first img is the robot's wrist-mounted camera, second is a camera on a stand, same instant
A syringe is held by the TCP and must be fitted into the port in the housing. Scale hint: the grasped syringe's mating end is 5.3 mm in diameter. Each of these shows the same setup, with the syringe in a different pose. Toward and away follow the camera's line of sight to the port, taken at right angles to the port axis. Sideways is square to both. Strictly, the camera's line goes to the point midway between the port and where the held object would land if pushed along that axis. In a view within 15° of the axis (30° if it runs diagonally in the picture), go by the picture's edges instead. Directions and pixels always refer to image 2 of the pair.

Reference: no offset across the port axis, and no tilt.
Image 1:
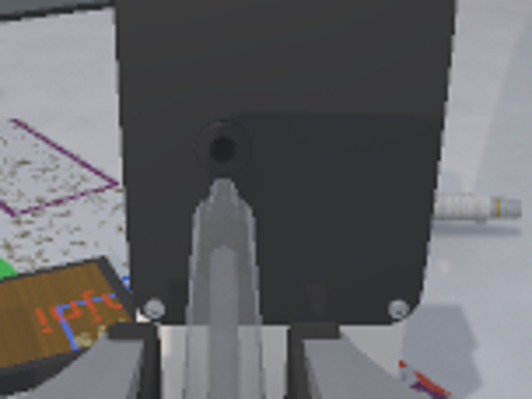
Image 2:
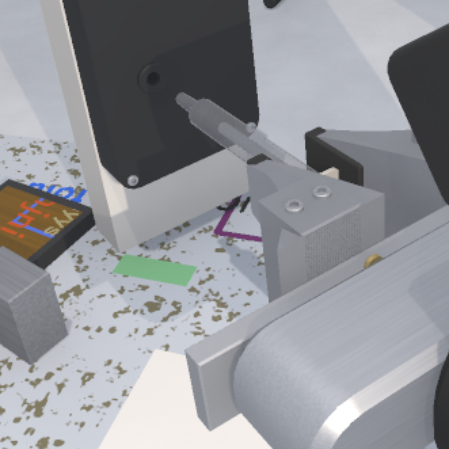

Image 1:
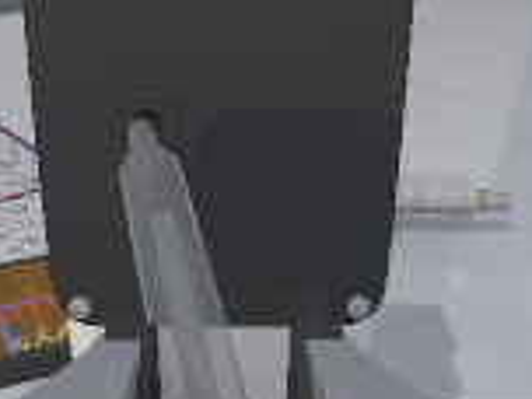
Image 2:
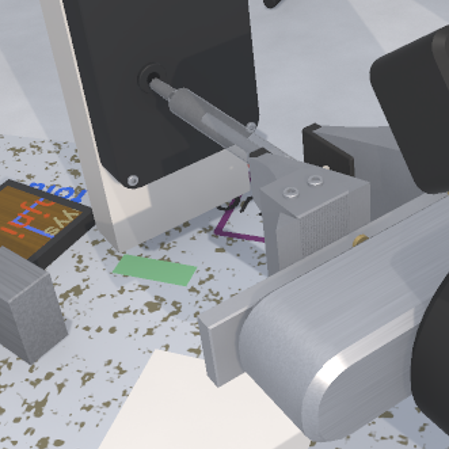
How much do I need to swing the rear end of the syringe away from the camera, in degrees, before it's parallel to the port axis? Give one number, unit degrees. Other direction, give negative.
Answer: -17
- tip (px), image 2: (154, 83)
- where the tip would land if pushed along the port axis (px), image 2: (151, 81)

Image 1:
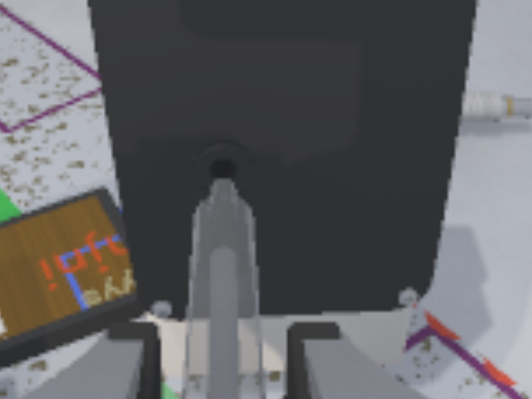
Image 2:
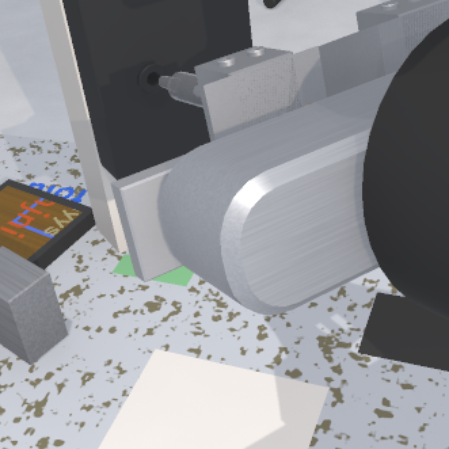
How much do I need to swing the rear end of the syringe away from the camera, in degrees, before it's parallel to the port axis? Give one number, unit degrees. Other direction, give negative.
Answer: +12
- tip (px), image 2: (163, 81)
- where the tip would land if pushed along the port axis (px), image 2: (152, 73)
